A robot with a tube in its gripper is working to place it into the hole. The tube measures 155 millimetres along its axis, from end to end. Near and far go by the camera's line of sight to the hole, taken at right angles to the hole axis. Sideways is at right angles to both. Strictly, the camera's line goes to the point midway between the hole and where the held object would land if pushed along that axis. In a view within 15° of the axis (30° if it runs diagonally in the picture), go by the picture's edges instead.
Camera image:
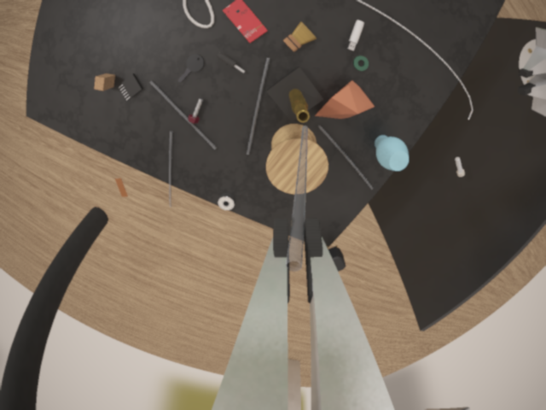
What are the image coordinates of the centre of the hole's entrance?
(303, 116)
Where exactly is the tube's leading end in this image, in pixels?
(305, 128)
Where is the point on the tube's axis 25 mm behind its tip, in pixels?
(304, 136)
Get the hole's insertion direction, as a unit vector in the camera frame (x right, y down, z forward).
[0.02, -0.58, 0.82]
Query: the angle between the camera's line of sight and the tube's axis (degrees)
15°
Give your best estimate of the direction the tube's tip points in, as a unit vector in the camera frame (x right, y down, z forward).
[0.14, -0.54, 0.83]
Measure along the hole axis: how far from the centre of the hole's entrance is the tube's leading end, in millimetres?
Hard to tell from this far: probably 7 to 32 mm. A closer look would help.
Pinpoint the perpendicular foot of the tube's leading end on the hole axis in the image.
(305, 123)
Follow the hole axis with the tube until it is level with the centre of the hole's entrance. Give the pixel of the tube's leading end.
(302, 120)
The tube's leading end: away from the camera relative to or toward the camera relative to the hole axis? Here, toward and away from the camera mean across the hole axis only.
away
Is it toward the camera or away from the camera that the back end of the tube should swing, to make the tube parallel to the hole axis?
away
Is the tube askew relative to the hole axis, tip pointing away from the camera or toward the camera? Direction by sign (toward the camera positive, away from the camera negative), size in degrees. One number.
-5
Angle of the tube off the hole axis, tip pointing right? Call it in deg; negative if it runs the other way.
5
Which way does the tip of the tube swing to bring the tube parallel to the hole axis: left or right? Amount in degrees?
left, 5°
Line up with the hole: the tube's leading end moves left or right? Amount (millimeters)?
right, 1.8 mm
